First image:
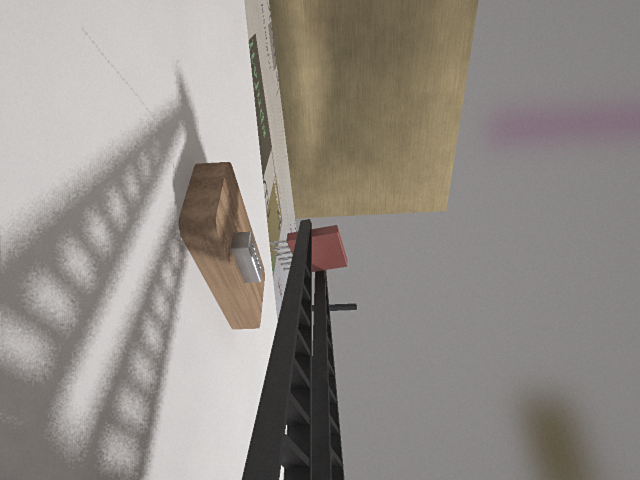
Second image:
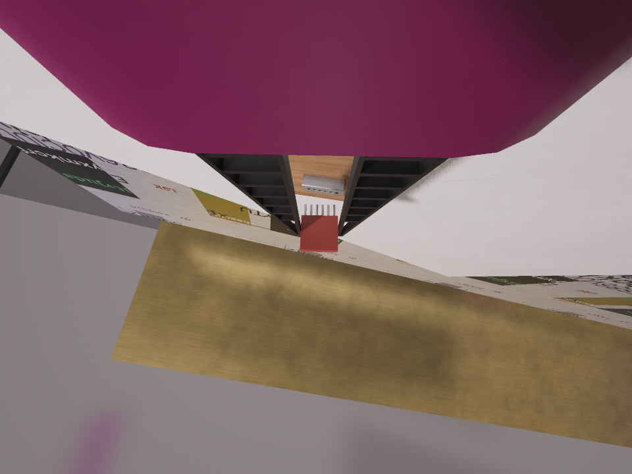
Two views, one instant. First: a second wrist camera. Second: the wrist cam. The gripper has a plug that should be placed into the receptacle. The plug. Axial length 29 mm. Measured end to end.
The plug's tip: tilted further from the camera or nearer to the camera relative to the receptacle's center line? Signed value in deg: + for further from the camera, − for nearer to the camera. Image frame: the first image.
8
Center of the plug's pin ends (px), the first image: (277, 257)
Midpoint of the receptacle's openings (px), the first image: (256, 257)
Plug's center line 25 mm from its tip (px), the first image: (333, 248)
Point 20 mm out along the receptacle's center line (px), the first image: (301, 255)
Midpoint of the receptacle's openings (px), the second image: (322, 191)
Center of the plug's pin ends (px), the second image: (319, 204)
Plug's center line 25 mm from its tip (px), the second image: (319, 244)
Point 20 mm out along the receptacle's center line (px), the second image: (316, 221)
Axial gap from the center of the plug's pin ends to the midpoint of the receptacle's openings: 9.3 mm
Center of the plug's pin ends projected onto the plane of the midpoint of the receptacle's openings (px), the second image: (322, 191)
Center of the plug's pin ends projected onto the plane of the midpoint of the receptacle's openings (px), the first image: (256, 258)

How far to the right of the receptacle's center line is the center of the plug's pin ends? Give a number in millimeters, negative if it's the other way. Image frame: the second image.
0.0
